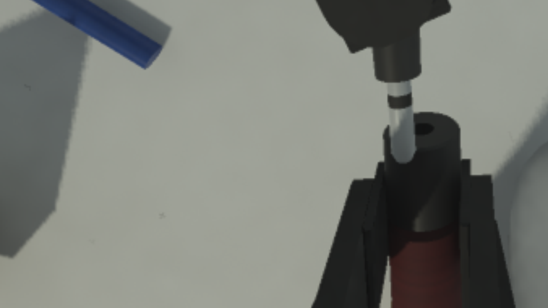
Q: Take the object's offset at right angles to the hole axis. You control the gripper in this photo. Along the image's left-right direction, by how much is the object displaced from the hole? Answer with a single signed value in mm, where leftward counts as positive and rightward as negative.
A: +3 mm

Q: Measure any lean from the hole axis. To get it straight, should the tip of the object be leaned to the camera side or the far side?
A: Lean it 4.2° to the far side.

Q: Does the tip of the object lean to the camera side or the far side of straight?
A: It leans to the camera side, by 4.2°.

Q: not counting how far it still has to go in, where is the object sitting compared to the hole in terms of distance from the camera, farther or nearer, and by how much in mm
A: nearer, 10 mm

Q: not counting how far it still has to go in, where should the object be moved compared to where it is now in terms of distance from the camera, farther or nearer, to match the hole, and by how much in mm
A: farther, 10 mm

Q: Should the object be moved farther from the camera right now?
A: Yes
